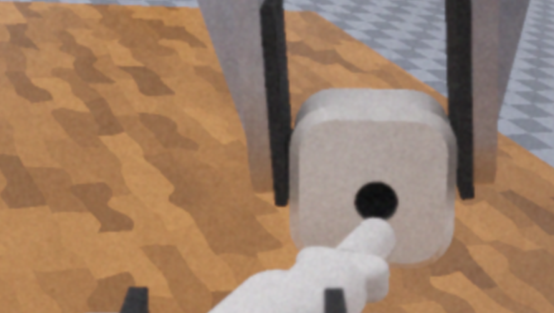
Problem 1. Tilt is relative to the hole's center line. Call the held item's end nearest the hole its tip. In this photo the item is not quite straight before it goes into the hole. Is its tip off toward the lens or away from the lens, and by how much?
Away from the lens, 3°

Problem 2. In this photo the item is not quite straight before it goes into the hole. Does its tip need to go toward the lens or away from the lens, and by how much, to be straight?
Toward the lens, 3°

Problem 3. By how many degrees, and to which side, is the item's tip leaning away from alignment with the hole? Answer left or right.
20 degrees, right

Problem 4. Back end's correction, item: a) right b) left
a

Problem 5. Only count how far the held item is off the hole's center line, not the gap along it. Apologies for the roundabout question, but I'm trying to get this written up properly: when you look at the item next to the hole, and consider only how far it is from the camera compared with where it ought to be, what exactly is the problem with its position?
It's too far from the camera

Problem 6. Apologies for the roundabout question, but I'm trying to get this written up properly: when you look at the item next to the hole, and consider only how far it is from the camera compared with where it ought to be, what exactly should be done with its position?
Move it closer to the camera

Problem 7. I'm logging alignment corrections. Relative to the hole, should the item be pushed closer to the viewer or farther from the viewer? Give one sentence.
It should be pushed closer to the viewer.
